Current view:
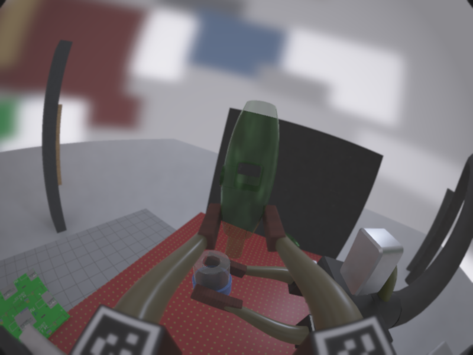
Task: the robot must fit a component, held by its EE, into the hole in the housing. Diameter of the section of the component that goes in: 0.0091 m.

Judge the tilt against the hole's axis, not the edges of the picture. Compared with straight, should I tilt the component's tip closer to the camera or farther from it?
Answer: Farther from the camera.

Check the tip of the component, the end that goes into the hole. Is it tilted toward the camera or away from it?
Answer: Toward the camera

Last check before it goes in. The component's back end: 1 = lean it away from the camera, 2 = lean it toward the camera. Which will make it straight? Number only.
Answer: 2

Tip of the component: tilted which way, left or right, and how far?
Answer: 7° to the left

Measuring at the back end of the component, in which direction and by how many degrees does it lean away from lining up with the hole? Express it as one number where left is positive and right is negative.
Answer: -7°

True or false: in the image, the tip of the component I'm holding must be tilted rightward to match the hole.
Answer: True

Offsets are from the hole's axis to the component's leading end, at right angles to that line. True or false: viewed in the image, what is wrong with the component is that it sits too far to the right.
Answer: True

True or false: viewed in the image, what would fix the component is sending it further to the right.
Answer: False

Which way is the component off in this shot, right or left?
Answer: It's off to the right.
